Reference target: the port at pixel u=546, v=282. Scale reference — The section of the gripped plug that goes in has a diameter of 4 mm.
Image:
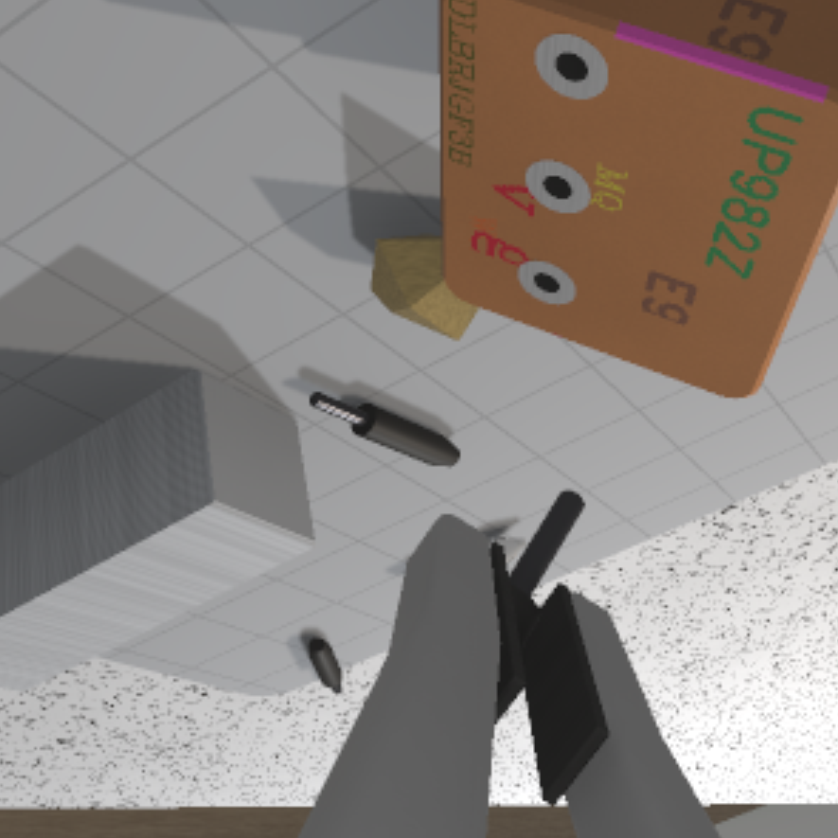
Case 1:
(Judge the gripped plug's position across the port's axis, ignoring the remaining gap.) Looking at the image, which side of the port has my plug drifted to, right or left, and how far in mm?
Right, 17 mm
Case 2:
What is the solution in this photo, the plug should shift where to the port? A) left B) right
A
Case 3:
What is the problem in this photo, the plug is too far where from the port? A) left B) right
B
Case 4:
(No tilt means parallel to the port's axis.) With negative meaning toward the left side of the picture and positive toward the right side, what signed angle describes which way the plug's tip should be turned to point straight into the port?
-7°
